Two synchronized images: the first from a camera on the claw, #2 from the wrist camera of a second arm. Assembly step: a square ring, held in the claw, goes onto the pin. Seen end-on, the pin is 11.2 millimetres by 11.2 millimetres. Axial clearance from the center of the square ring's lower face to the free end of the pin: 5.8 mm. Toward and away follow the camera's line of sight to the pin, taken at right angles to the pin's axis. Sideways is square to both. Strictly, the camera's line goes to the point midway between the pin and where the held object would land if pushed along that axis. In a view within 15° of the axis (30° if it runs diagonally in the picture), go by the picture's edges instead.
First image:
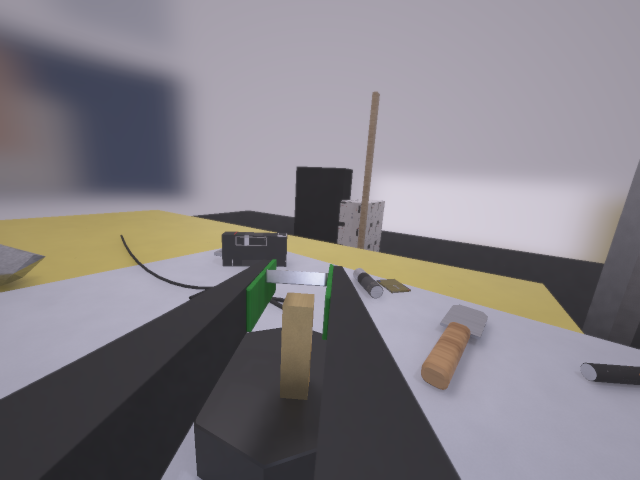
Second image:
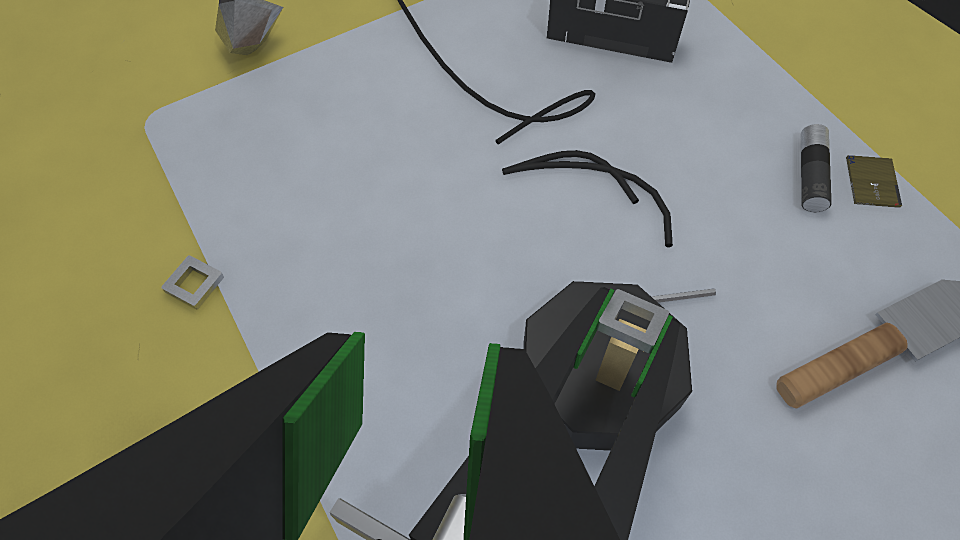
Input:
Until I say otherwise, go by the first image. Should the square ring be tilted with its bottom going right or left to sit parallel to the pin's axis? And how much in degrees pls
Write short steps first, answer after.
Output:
Bottom at (299, 283)
10 mm back along its center line: (301, 257)
If it were straight, that would be at (300, 258)
The difference has a component of 0.5 px right
At about 2.58 px/mm, that's 0.5 / 2.58 = 0.2 mm
Its upper end leans asin(0.2 / 10) = 1° that way, so its bottom points left
=> 1 deg right
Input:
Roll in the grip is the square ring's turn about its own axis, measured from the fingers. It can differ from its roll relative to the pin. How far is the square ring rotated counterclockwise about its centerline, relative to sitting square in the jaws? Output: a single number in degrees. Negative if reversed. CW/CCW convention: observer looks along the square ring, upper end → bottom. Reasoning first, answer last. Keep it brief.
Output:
Across its bottom, its midline runs from (272, 281) to (327, 284)
Square in the fingers, that would run from (272, 281) to (327, 284)
So it's rolled about 0°
=> 0
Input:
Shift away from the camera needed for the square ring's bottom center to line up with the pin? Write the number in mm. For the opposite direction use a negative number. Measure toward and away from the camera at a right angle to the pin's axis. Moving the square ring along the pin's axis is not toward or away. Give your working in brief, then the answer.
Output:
The first image: bottom at (299, 283), pin at (299, 299)
The second image: bottom at (631, 324), pin at (627, 335)
Let g be the gap along the axis, d the offset away from the first image's camera, and s the offset to the right in the first image
s ≈ -0.2 mm
In the first image it looks 6.2 mm out along the axis: 0.89 g + 0.45 d = 6.2
In the second image it looks 4.5 mm out along the axis: 0.45 g + 0.89 d + 0.08 s = 4.5
Solving: g = 5.9 mm, d = 2.1 mm
=> -2.1
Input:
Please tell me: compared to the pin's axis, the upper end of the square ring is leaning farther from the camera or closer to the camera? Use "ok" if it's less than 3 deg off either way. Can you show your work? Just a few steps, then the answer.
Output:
Bottom at (299, 283)
10 mm back along its center line: (301, 257)
If it were straight, that would be at (300, 258)
The difference has a component of 2.7 px farther from the camera
At about 0.78 px/mm, that's 2.7 / 0.78 = 3.5 mm
Its upper end leans asin(3.5 / 10) = 20° that way, so its bottom points closer to the camera
=> Farther
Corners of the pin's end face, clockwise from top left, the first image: (287, 292), (314, 294), (312, 307), (282, 305)
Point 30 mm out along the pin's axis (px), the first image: (303, 223)
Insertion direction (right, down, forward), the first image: [-0.06, 0.97, 0.23]
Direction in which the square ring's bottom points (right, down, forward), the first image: [-0.06, 0.99, -0.12]
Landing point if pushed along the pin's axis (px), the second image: (628, 331)
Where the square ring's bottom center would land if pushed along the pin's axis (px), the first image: (299, 296)
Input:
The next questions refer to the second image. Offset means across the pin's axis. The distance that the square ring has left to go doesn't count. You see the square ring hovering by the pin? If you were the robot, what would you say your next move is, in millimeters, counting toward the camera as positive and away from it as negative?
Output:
+2.1 mm
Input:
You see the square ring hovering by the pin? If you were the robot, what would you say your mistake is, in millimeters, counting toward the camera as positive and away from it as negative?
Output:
-2.1 mm
